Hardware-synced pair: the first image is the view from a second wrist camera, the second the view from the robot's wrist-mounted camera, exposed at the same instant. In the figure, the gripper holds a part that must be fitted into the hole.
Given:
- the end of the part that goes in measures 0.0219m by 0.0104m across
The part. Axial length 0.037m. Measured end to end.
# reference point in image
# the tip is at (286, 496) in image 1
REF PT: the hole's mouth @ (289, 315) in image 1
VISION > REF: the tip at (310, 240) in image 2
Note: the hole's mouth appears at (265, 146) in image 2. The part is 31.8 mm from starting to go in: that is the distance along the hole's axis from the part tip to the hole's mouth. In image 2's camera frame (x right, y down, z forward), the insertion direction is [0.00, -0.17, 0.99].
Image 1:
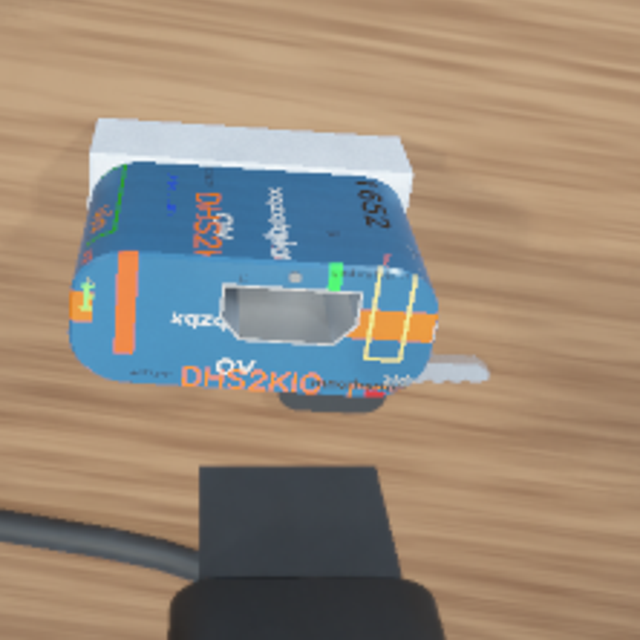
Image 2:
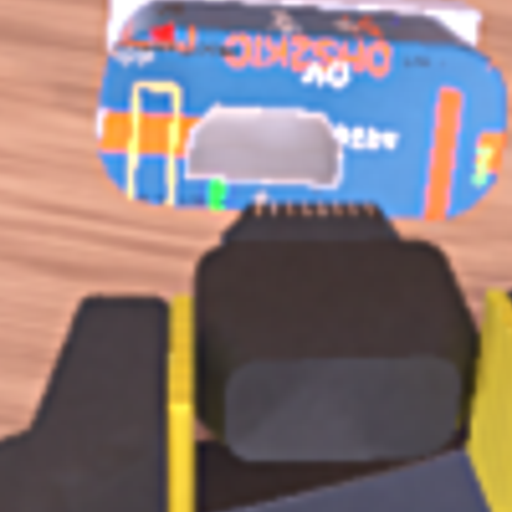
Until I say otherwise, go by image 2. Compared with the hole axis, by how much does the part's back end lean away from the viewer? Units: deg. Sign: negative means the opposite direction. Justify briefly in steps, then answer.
If it were straight, the part would be seen about 23° from end-on
It's seen about 27° from end-on
Its back end leans 27 - 23 = 4° away from the viewer, so its tip points toward the viewer
=> +4
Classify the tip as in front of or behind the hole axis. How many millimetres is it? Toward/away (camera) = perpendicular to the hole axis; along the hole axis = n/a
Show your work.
Image 2: tip at (310, 240), hole at (265, 146)
Image 1: tip at (286, 496), hole at (289, 315)
Let g be the gap along the axis, d the offset away from image 2's camera, and s the offset to the right in image 2
s ≈ 2.9 mm
In image 2 it looks 12.5 mm out along the axis: 0.31 g + 0.95 d - 0.03 s = 12.5
In image 1 it looks 20.5 mm out along the axis: 0.7 g - 0.71 d + 0.08 s = 20.5
Solving: g = 31.9 mm, d = 2.9 mm
=> 2.9 mm behind
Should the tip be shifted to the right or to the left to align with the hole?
Left
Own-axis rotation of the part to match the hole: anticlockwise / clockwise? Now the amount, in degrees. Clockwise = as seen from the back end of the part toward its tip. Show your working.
Across its tip, its midline runs from (221, 240) to (398, 238)
Matched to the hole, that would run from (221, 235) to (398, 244)
So it's rolled about 4° anticlockwise
=> 4° clockwise
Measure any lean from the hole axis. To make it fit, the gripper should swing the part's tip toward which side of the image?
Left
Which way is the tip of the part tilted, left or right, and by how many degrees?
Right, 2 degrees
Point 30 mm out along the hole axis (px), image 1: (311, 494)
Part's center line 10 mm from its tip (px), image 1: (295, 578)
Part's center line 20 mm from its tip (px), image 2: (326, 321)
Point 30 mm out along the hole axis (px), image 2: (281, 219)
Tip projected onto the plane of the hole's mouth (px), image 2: (289, 159)
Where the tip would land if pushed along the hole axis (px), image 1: (268, 305)
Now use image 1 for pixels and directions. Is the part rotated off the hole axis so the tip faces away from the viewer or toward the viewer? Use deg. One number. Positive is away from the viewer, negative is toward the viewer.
+4
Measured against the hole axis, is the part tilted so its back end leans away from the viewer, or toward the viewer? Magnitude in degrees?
4° toward
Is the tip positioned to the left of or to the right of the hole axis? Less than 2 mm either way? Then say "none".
Left
